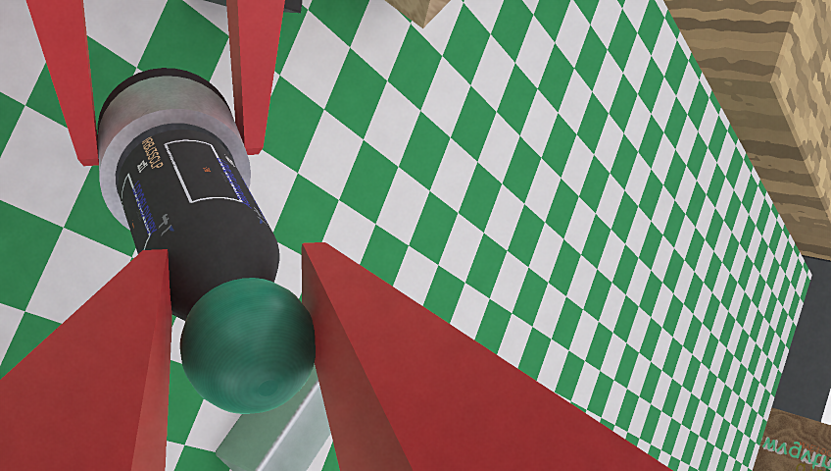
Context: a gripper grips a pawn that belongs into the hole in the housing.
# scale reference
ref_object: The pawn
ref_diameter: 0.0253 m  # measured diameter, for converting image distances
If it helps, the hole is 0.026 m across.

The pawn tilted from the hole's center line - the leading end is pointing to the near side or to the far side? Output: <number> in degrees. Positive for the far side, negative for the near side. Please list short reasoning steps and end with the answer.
If it were straight, the pawn would be seen about 26° from end-on
It's seen about 30° from end-on
Its back end leans 30 - 26 = 4° to the far side, so its leading end points to the near side
=> -4
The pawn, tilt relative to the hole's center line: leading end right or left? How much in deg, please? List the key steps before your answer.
Leading end at [177, 181]
50 mm back along its center line: [235, 312]
If it were straight, that would be at [203, 305]
The difference has a component of 29.1 px right
At about 5.86 px/mm, that's 29.1 / 5.86 = 5.0 mm
Its back end leans asin(5.0 / 50) = 6° that way, so its leading end points left
=> Left, 6°
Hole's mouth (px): [177, 178]
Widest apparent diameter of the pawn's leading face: 113 px
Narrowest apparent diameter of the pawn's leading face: 97 px
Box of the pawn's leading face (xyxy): [120, 130, 232, 229]
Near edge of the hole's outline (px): [165, 124]
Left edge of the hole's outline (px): [116, 189]
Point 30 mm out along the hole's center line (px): [191, 244]
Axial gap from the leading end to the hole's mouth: 1.6 mm
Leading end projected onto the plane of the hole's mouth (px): [176, 178]
